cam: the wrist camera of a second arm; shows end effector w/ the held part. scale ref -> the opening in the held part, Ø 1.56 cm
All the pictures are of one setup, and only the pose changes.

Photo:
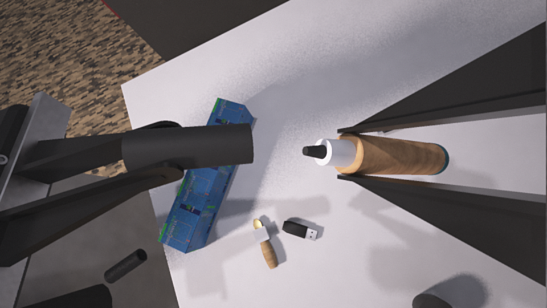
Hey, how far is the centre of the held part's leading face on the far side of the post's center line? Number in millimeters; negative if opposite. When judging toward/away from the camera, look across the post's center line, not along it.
8.2

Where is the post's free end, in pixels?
[304, 150]

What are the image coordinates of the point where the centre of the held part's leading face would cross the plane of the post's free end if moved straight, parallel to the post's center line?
[295, 146]

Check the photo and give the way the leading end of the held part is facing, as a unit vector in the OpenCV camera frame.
[0.98, -0.09, 0.20]

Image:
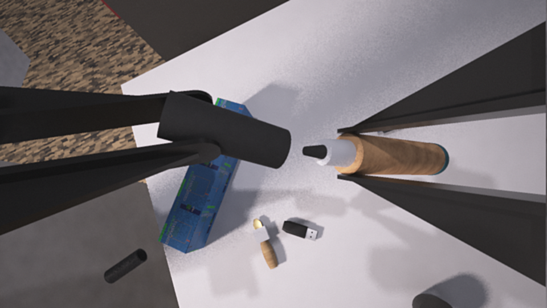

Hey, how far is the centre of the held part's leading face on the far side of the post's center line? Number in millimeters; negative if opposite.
0.2

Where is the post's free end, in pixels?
[304, 150]

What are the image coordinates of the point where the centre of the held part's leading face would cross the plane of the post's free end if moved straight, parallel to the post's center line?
[304, 150]

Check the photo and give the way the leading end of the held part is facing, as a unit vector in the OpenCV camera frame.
[0.89, 0.26, 0.37]
